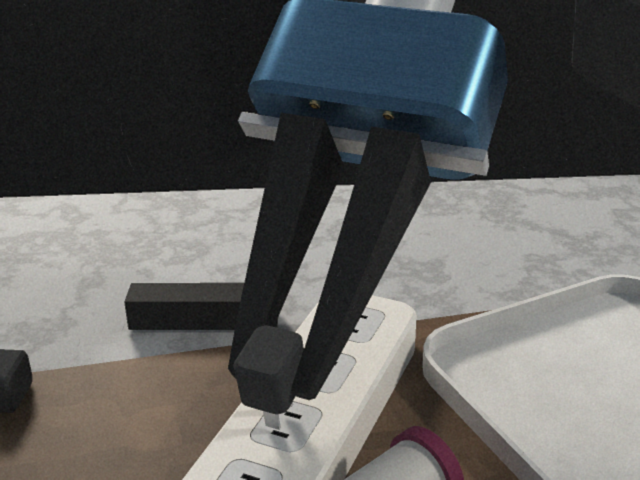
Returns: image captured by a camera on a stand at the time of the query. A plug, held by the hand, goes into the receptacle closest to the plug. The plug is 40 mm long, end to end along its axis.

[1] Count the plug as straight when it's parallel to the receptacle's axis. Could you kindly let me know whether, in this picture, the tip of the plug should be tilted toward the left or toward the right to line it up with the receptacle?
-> The tip should be tilted toward the left.
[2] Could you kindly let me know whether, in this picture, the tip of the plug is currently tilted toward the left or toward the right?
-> The tip is tilted toward the right.
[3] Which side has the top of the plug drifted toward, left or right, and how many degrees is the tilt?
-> Left, 5.0°
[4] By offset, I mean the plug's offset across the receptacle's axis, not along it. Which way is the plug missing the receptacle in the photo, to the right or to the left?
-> It's missing it to the left.
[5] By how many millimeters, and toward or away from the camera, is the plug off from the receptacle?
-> 2.4 mm away from the camera.
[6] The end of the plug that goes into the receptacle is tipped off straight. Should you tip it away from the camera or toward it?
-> toward
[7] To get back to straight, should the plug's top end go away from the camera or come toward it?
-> Away
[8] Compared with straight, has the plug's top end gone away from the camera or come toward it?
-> Toward
